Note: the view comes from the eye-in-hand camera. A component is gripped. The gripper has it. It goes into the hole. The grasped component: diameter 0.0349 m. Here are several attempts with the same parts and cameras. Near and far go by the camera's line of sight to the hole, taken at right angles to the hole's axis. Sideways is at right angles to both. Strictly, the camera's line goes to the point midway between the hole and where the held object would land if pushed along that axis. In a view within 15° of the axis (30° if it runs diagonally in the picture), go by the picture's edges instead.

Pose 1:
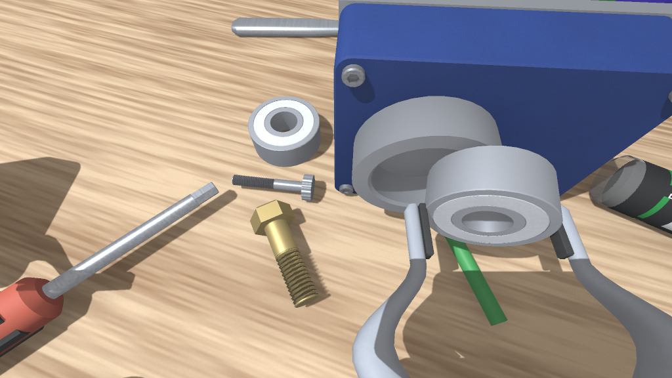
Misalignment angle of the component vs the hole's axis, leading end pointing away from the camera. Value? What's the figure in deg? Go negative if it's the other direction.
4

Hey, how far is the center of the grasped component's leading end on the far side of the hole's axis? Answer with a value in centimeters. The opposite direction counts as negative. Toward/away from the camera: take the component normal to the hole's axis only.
-0.06

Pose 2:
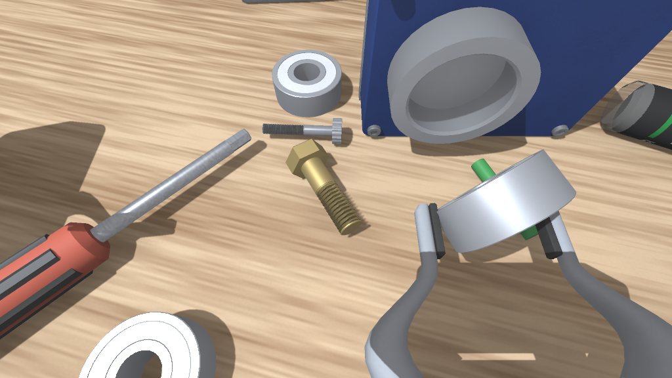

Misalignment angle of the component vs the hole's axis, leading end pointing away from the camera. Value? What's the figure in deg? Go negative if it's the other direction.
-29

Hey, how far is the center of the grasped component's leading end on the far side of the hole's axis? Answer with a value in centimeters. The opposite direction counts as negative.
0.00

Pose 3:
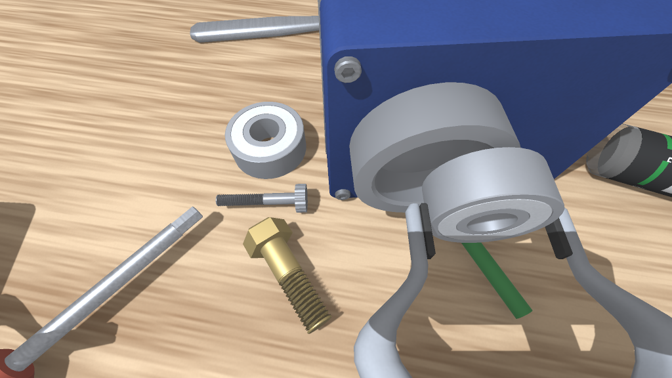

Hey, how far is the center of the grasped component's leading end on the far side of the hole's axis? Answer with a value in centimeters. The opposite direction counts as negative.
0.66

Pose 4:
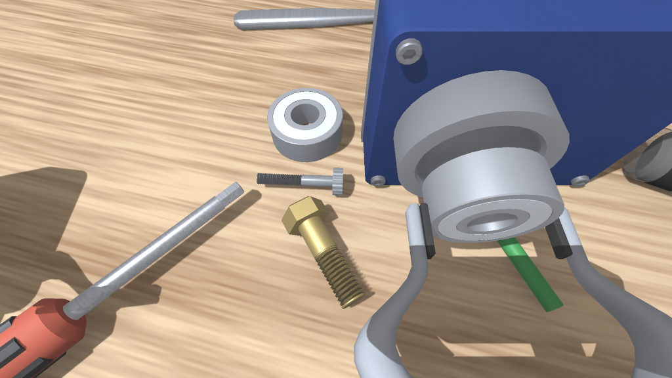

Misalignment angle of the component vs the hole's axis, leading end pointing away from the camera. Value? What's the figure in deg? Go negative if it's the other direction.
0

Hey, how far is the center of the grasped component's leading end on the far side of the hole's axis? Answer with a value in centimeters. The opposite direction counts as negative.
0.00
